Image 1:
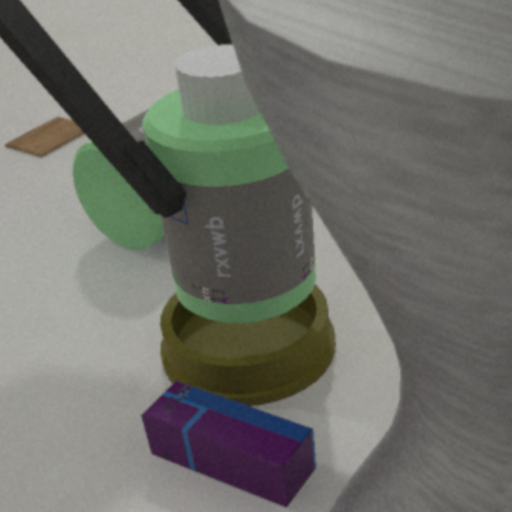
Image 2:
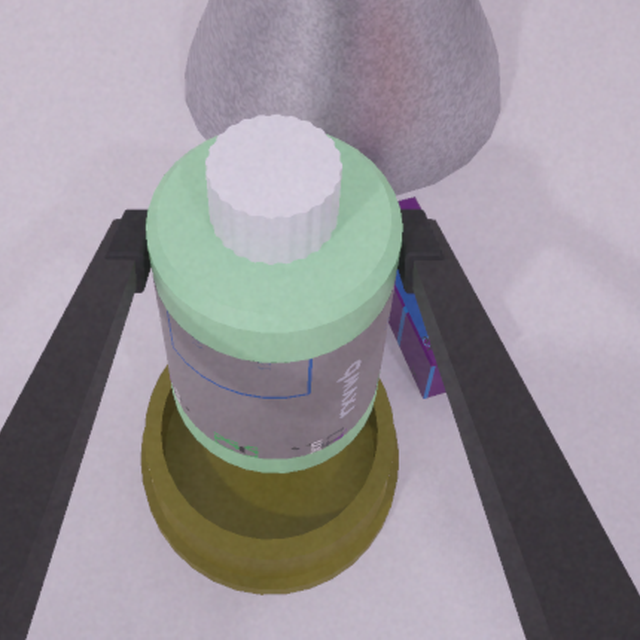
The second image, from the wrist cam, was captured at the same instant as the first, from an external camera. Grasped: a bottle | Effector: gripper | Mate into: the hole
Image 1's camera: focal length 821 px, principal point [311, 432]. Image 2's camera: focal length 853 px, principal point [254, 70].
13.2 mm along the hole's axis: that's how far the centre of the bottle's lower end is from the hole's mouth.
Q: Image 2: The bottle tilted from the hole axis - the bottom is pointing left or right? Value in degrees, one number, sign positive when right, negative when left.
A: 0

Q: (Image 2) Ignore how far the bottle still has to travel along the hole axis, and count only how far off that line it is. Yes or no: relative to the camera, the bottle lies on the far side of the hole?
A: Yes

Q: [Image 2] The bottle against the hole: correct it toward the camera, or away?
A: toward the camera

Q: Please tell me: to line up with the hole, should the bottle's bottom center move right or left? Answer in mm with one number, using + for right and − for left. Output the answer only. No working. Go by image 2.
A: -1.2

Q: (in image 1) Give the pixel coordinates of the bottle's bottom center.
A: [246, 285]

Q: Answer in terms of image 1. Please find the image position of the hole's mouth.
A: [244, 312]

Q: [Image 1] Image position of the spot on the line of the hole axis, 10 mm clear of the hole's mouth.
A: [240, 286]

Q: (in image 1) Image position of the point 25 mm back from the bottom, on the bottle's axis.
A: [237, 212]

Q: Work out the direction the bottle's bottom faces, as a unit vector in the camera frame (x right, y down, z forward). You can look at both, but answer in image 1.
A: [0.05, 0.72, 0.69]

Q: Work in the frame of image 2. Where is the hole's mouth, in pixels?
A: [269, 422]

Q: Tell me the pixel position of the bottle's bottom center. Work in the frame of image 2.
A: [274, 372]

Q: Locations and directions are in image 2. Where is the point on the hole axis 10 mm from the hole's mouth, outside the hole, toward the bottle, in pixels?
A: [268, 401]

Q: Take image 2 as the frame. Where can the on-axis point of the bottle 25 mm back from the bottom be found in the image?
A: [274, 308]

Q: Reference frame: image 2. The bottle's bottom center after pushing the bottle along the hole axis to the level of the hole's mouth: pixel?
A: [274, 401]

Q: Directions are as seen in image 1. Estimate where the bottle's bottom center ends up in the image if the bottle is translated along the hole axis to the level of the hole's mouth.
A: [251, 319]
